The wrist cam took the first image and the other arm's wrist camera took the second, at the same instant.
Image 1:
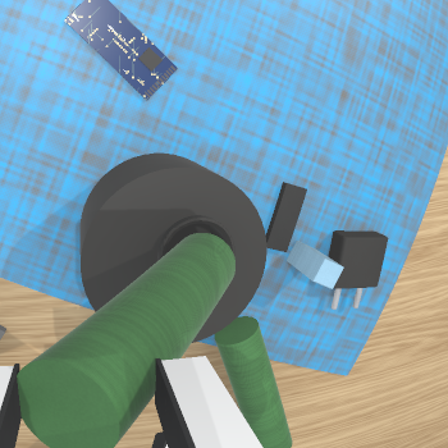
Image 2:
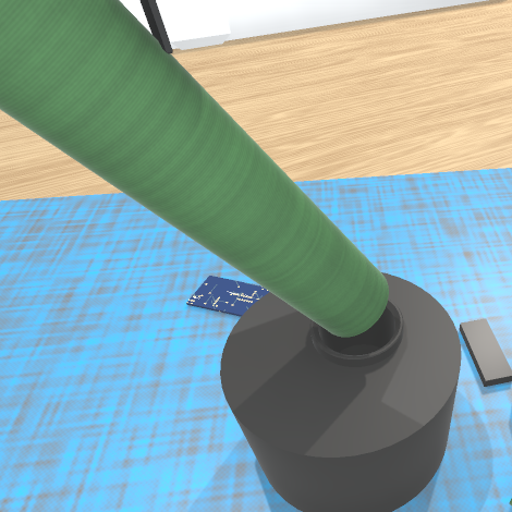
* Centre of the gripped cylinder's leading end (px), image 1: (203, 264)
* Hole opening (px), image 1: (198, 255)
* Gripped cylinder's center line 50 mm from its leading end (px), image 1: (165, 307)
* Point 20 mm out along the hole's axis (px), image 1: (209, 270)
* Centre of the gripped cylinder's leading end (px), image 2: (353, 300)
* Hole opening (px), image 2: (356, 321)
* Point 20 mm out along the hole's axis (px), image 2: (353, 285)
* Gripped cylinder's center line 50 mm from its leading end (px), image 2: (263, 225)
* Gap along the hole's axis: 1.20 cm
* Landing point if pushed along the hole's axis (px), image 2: (356, 322)
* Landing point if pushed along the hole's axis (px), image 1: (197, 255)
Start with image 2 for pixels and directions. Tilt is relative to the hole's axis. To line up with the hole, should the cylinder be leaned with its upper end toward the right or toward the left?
Its upper end should be leaned toward the right.
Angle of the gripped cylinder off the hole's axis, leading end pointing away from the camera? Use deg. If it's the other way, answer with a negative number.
+12
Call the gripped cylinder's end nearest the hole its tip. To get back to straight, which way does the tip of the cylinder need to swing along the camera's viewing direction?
Toward the camera
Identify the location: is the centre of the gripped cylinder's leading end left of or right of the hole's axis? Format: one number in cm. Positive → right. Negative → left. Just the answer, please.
-0.04
